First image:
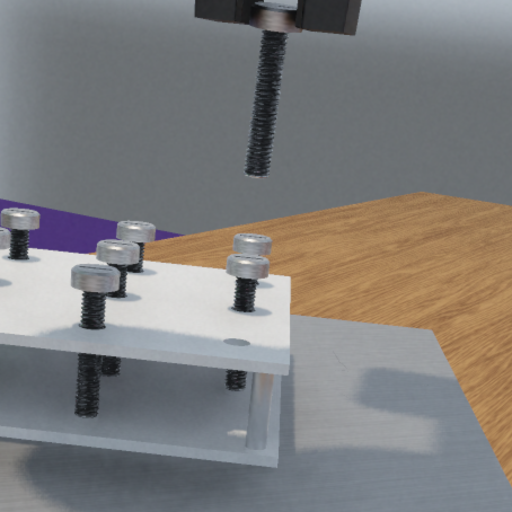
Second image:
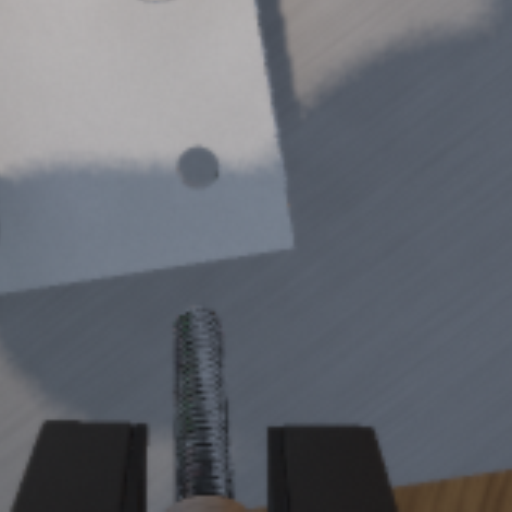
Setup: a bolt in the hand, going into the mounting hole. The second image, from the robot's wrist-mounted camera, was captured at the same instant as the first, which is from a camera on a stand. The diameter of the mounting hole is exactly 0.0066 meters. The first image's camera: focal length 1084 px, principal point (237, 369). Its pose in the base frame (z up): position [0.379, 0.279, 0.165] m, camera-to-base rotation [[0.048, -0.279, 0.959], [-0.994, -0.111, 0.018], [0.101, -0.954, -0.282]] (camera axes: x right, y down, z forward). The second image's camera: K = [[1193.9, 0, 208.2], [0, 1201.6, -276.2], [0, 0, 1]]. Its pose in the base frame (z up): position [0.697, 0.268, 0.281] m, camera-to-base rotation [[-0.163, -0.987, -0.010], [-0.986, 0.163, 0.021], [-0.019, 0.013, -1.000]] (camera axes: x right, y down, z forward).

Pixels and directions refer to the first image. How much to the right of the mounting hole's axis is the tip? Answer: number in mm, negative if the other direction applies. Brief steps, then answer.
Tip at (256, 175), mounting hole at (236, 342)
Gap along the axis ≈ 40.0 mm
Pushed straight in, it lands at (238, 346)
Its miss has a component of 1.6 px to the right
Scale that way ≈ 4.23 px/mm
Offset = 1.6 / 4.23 = 0.4 mm
So: 0.4
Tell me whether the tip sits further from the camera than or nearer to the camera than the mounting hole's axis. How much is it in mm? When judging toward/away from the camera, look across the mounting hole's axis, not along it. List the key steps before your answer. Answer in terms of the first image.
The first image: tip at (256, 175), mounting hole at (236, 342)
The second image: tip at (198, 327), mounting hole at (198, 167)
Let g be the gap along the axis, d the offset away from the first image's camera, and s the offset to the right in the first image
s ≈ 0.4 mm
In the first image it looks 37.7 mm out along the axis: 0.97 g + 0.26 d = 37.7
In the second image it looks 17.8 mm out along the axis: 0.36 g - 0.9 d - 0.24 s = 17.8
Solving: g = 39.9 mm, d = -3.9 mm
So: 3.9 mm nearer
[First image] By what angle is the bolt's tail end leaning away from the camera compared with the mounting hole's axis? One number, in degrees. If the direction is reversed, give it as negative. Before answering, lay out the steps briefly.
If it were straight, the bolt would be seen about 84° from end-on
It's seen about 76° from end-on
Its tail end leans 84 - 76 = 8° nearer to the camera, so its tip points further from the camera
So: -8
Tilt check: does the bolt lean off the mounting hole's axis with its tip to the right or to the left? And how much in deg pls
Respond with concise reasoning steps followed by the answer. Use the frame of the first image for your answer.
Tip at (256, 175)
30 mm back along its center line: (274, 37)
If it were straight, that would be at (270, 35)
The difference has a component of 3.7 px to the right
At about 4.67 px/mm, that's 3.7 / 4.67 = 0.8 mm
Its tail end leans asin(0.8 / 30) = 2° that way, so its tip points to the left
So: 2 deg left
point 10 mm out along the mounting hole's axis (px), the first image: (241, 301)
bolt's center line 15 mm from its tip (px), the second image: (201, 418)
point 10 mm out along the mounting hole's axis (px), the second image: (196, 194)
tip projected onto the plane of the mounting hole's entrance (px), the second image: (205, 192)
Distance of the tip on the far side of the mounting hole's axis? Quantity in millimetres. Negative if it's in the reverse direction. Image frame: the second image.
3.7
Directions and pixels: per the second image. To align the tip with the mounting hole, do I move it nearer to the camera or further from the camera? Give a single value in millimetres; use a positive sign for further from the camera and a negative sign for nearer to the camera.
-3.7
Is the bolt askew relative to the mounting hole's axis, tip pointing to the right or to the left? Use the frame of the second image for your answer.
left
